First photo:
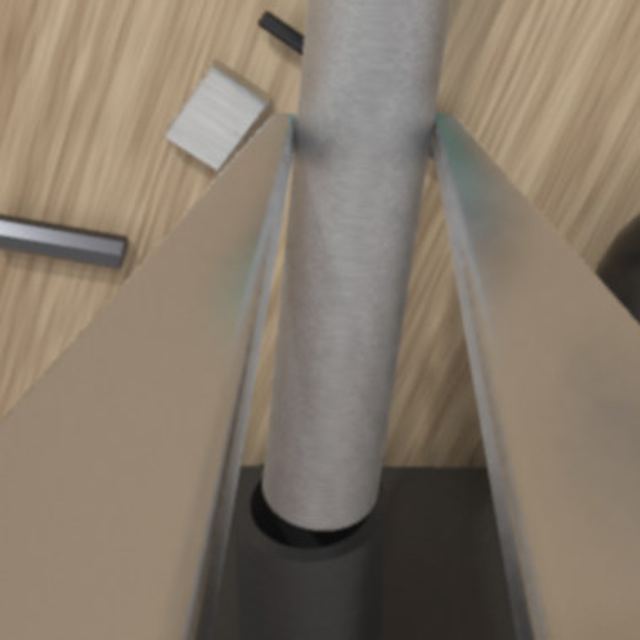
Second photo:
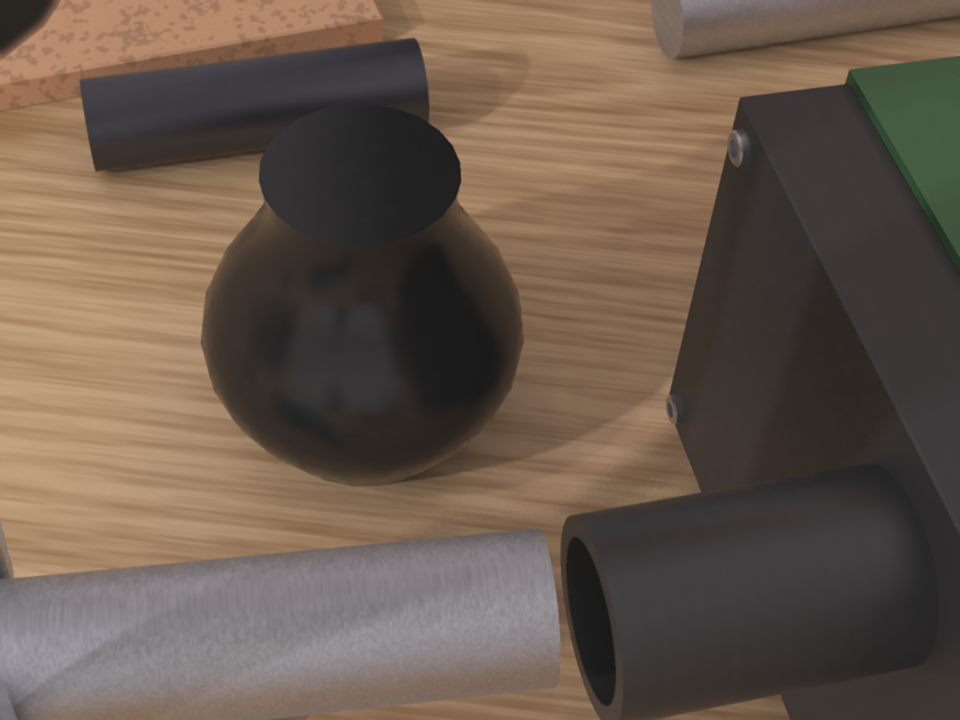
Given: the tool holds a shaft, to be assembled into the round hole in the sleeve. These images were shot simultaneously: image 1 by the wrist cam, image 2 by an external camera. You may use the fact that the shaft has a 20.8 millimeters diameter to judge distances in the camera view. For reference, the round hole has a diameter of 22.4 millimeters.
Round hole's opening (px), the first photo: [310, 501]
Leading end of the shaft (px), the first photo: [320, 485]
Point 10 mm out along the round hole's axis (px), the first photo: [310, 458]
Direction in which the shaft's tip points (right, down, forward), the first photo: [-0.12, 0.92, 0.36]
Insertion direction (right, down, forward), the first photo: [-0.03, 0.93, 0.37]
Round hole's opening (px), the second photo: [589, 620]
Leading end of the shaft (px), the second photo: [545, 607]
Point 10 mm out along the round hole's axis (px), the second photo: [516, 634]
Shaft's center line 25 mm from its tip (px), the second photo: [354, 627]
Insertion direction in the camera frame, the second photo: [0.97, -0.15, 0.18]
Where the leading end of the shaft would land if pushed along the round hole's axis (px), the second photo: [587, 599]
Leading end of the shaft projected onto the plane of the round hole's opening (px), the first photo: [320, 510]
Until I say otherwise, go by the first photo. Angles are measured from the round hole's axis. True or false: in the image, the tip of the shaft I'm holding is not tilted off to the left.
False
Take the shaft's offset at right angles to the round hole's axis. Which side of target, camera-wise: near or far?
Near.
